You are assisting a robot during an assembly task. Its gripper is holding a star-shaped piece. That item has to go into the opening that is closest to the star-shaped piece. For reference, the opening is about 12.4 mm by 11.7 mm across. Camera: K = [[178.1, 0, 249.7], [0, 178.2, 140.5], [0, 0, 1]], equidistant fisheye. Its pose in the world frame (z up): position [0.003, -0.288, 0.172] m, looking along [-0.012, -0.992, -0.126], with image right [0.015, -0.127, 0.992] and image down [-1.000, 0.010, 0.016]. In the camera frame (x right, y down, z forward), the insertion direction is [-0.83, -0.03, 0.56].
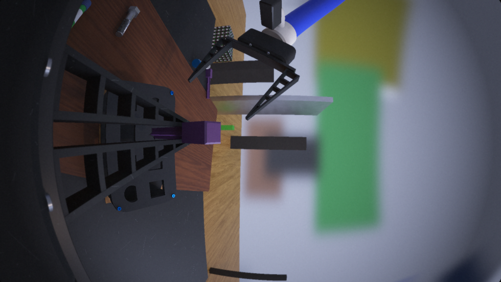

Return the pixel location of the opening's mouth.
[154, 132]
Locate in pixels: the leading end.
[154, 132]
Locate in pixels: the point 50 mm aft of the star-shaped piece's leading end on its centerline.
[184, 132]
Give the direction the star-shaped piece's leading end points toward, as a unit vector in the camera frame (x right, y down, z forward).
[-0.83, -0.03, 0.56]
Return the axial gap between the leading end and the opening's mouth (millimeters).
12.4 mm
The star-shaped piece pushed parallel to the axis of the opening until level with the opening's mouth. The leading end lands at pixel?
[149, 132]
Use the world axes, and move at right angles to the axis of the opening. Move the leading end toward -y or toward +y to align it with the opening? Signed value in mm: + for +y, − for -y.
-5.0
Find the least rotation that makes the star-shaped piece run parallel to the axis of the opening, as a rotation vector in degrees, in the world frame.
[0, 0, 0]
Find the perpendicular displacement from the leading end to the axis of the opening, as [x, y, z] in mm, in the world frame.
[0.2, -5.0, 2.5]
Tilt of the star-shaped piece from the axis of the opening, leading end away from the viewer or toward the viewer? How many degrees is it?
0°
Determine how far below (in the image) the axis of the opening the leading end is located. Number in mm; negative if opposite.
0.0
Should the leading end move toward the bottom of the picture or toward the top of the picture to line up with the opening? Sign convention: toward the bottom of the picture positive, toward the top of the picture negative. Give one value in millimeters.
0.0
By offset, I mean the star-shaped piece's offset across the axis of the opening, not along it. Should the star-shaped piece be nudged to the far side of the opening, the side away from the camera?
Yes
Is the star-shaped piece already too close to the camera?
Yes
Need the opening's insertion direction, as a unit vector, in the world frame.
[0.01, -0.45, -0.89]
